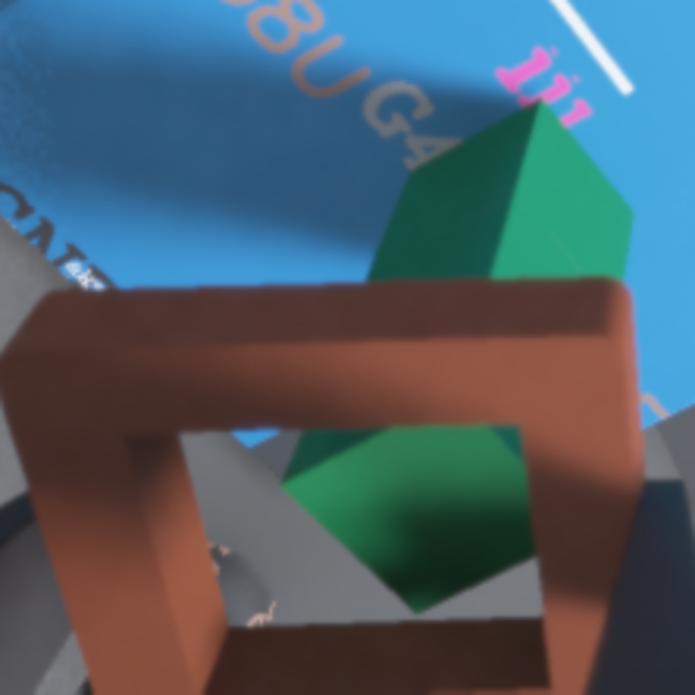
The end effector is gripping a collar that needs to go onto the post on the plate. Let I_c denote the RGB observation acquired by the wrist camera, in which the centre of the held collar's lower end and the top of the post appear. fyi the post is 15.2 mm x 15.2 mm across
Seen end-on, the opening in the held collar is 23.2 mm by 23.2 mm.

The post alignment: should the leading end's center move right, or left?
Right
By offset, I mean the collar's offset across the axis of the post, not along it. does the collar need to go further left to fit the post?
no
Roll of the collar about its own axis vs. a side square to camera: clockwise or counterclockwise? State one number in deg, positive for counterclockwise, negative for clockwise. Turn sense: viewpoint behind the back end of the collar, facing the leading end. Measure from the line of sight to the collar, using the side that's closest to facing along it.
20.8
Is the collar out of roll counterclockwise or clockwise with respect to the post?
Clockwise
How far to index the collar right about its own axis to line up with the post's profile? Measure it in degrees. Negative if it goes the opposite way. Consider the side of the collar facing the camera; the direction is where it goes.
-30.8
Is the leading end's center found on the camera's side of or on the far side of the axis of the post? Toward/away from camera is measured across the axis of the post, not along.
Camera's side
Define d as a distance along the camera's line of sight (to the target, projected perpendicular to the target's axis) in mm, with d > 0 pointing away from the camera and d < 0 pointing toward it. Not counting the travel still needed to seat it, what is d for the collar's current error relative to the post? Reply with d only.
-3.2
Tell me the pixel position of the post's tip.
(436, 509)
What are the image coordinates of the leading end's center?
(374, 498)
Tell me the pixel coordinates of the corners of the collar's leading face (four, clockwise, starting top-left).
(32, 286), (631, 271), (660, 674), (153, 692)
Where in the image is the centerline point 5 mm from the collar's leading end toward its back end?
(354, 560)
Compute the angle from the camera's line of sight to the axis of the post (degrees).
48.1°
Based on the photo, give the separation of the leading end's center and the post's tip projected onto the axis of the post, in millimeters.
3.0 mm
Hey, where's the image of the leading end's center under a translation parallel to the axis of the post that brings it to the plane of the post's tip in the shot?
(386, 463)
